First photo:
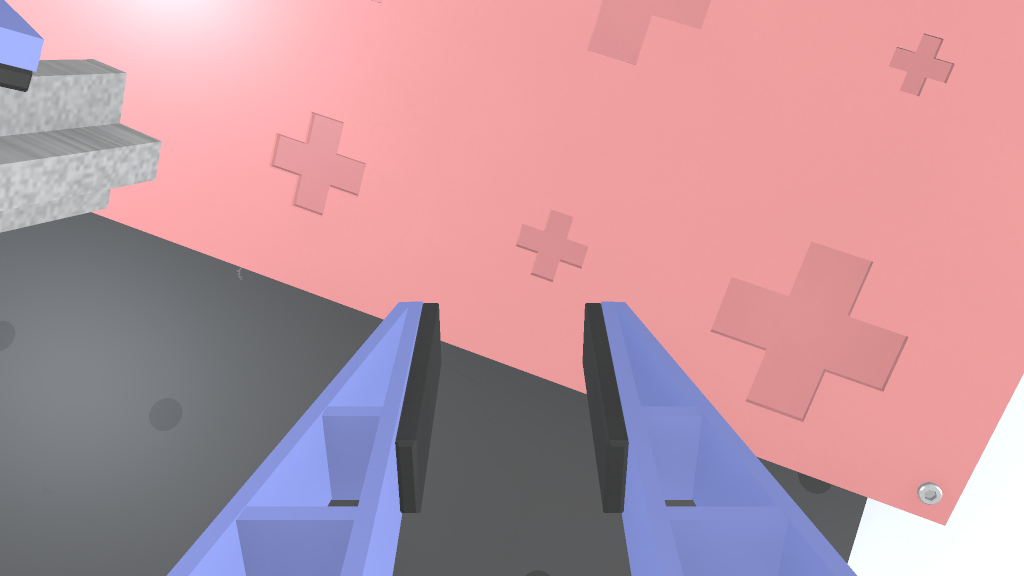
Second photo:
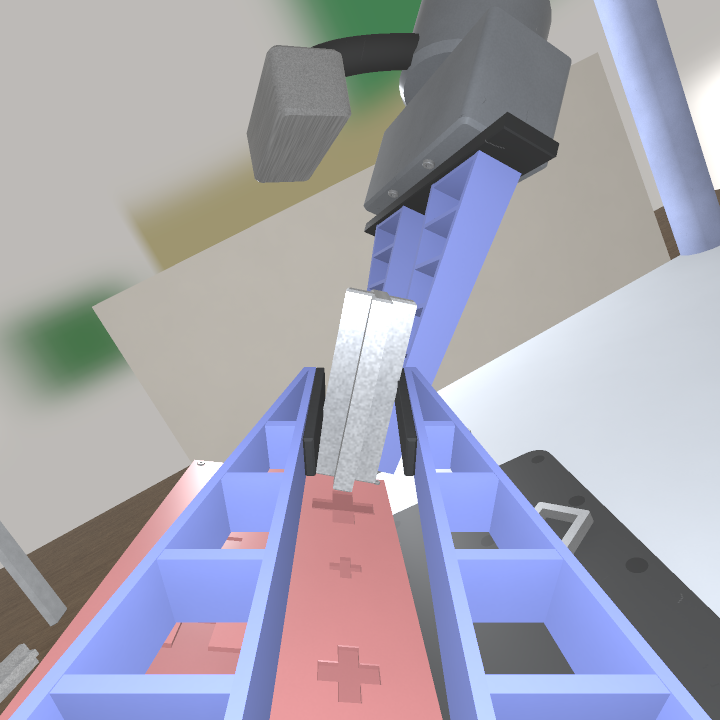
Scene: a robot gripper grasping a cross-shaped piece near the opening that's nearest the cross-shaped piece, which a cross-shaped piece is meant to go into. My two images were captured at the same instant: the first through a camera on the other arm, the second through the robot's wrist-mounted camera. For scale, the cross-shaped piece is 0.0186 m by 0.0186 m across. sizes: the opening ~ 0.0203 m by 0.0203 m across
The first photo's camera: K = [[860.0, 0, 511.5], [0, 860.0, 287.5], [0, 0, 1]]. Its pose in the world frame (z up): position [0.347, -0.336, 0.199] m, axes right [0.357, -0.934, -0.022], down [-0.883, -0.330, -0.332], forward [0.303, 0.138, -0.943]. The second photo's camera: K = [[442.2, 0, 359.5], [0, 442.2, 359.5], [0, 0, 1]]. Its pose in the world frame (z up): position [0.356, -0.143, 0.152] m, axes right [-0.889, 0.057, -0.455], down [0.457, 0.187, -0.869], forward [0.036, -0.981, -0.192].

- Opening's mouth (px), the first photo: (316, 165)
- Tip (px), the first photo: (104, 135)
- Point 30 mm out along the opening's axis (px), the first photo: (242, 182)
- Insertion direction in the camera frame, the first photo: [0.22, -0.24, 0.94]
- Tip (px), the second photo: (343, 474)
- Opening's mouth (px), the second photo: (349, 672)
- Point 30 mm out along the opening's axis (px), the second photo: (362, 590)
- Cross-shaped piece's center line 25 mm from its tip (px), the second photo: (359, 395)
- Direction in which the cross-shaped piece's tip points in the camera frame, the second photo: [-0.20, 0.94, 0.26]
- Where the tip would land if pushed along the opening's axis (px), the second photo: (314, 671)
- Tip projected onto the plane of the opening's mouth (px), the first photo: (325, 111)

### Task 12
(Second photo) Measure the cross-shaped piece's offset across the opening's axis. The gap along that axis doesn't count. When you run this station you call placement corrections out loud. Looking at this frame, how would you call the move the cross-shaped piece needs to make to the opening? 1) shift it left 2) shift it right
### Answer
2

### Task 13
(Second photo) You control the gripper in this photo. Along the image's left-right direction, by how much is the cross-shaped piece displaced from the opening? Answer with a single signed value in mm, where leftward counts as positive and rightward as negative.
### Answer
+11 mm

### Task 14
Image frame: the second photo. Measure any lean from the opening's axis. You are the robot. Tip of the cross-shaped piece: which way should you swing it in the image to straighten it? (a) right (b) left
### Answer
a

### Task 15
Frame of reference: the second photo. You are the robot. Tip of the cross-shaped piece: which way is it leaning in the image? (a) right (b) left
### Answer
b

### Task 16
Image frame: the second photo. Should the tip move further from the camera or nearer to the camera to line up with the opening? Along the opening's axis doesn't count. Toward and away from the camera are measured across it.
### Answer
Further

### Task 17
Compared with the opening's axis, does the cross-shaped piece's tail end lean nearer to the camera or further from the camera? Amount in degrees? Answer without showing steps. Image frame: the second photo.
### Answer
4.9 deg nearer

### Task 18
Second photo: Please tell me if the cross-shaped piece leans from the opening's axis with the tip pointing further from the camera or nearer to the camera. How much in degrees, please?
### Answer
4.9 deg further

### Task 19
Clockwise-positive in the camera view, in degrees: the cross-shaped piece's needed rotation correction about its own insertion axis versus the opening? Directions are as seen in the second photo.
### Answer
-2.1°

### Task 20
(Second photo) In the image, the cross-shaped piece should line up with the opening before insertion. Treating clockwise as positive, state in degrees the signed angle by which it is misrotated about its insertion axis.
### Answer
+2.1°

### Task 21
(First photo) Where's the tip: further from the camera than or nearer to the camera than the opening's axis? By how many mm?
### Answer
5 mm nearer

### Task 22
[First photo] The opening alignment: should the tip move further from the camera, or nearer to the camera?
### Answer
Further
